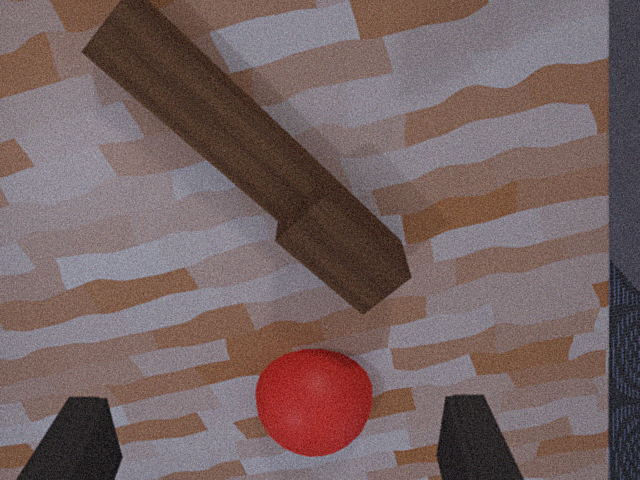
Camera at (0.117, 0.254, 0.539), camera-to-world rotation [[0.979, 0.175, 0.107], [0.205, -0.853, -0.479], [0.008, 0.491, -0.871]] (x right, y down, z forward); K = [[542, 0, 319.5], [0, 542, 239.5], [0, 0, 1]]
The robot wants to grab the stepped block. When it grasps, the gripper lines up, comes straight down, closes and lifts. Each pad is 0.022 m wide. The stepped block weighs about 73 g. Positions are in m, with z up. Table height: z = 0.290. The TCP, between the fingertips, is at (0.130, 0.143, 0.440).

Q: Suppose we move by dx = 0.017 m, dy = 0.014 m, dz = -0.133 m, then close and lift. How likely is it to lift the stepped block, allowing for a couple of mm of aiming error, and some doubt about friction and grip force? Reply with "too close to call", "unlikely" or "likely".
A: unlikely
